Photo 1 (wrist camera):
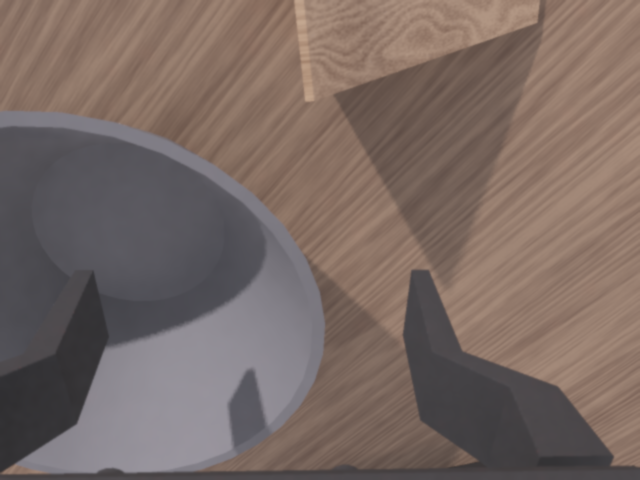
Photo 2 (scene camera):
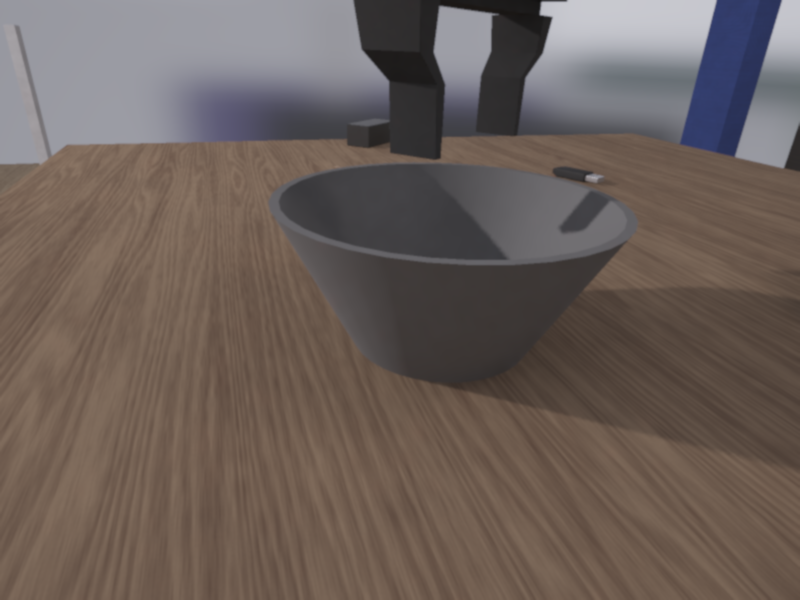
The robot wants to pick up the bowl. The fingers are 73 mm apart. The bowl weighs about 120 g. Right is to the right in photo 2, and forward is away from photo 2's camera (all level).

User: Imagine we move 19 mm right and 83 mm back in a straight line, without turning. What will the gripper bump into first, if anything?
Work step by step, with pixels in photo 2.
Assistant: Path of the gripper's tip: (460, 143) to (549, 191)
Height above the table: 69 mm to 69 mm
Nothing is in the way.
Answer: Nothing
